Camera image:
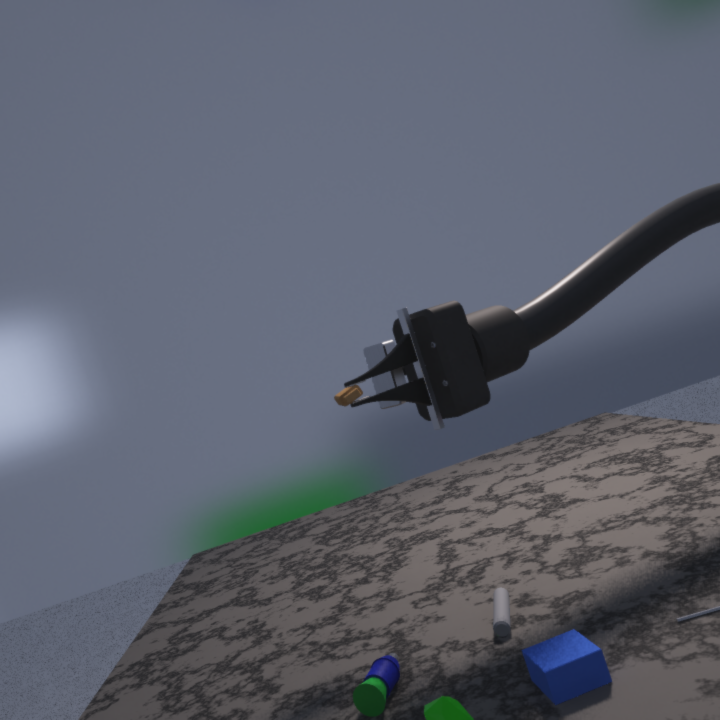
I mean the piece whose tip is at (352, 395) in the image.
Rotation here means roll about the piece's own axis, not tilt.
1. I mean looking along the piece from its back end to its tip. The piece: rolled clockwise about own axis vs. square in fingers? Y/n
yes

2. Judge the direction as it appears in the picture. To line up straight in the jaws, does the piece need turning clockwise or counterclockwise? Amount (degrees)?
clockwise, 18°

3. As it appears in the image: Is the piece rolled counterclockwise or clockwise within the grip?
counterclockwise

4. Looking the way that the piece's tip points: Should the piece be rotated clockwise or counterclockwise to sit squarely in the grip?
counterclockwise
